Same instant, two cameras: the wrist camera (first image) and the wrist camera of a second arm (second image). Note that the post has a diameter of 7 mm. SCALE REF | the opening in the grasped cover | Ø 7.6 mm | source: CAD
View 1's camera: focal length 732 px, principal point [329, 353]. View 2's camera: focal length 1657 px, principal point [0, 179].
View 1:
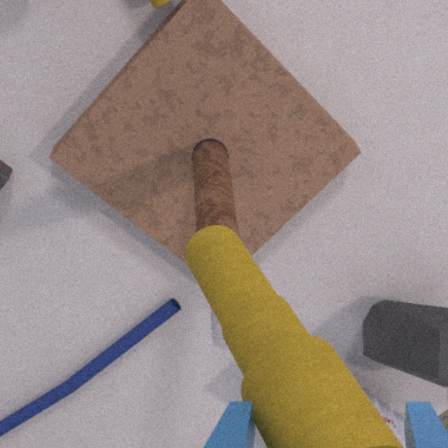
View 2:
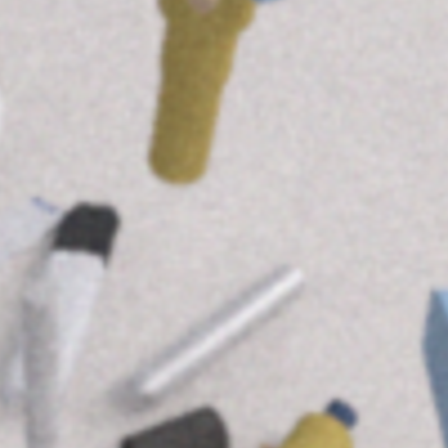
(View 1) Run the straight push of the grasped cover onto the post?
No. Tilt the grasped cover's rear end 15 deg left and 4 deg towards the camera, pivoting on its leading end. Shift the grasped cover 1.4 mm right and 31.0 mm away from the camera. Then slide it straight on.
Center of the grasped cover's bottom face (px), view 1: [212, 250]
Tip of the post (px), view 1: [226, 337]
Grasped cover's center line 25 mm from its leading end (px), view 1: [257, 324]
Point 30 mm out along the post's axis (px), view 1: [234, 420]
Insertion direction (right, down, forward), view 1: [-0.16, -0.58, 0.80]
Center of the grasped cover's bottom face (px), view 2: [177, 163]
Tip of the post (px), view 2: [40, 289]
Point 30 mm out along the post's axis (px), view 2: [36, 150]
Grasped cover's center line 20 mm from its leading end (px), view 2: [191, 88]
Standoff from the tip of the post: 15.1 mm
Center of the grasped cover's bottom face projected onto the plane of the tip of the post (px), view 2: [175, 230]
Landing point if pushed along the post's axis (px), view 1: [210, 216]
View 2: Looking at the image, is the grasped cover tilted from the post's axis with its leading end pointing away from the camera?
Yes
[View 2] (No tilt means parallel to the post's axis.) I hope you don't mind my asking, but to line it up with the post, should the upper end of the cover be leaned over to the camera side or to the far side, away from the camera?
Far side
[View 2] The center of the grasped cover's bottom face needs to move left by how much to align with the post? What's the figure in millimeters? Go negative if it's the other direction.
24.8
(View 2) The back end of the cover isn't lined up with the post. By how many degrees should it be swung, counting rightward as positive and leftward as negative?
-5°
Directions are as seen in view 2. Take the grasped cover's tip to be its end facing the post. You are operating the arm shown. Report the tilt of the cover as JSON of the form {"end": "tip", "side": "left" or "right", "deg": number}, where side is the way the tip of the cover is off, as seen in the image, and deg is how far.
{"end": "tip", "side": "left", "deg": 5}
